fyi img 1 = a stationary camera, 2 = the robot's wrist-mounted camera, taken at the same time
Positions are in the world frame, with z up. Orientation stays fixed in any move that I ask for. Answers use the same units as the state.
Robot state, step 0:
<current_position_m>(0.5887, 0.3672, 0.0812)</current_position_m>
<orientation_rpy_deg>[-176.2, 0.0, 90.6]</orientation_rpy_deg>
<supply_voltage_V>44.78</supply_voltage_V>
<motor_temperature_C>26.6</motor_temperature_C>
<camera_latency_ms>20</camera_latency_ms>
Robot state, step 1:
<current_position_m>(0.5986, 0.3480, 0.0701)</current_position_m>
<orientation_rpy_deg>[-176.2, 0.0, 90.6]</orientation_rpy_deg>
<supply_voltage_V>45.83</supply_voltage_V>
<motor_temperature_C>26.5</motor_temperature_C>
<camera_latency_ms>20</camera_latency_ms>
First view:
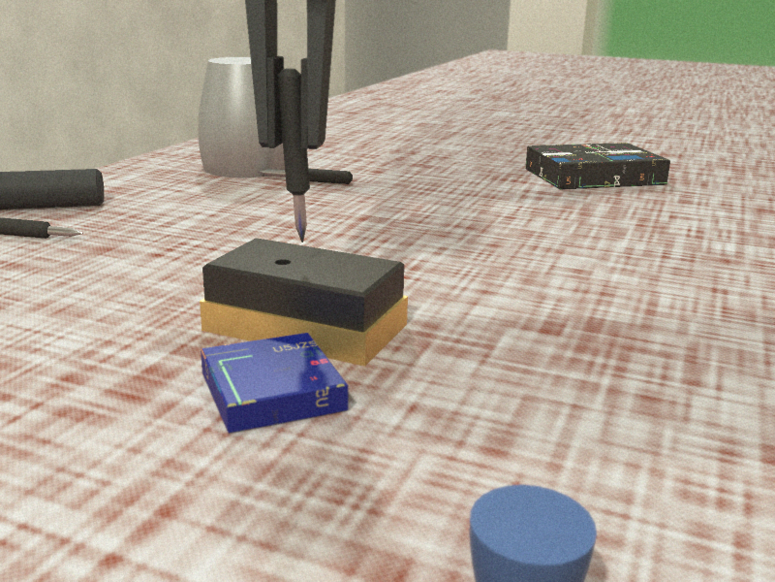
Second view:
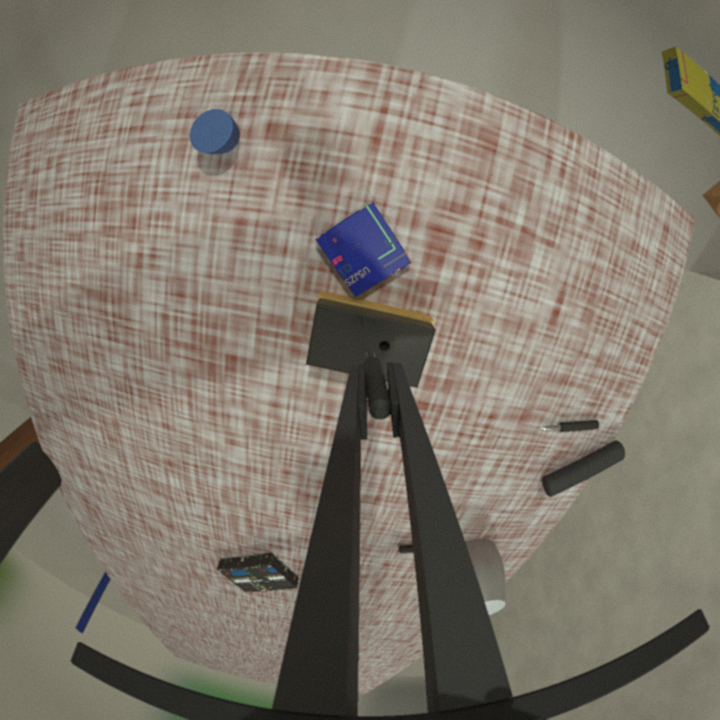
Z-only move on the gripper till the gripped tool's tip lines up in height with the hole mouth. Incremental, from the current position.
(0.0000, 0.0000, -0.0089)

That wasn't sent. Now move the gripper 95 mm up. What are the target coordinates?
(0.5986, 0.3480, 0.1651)
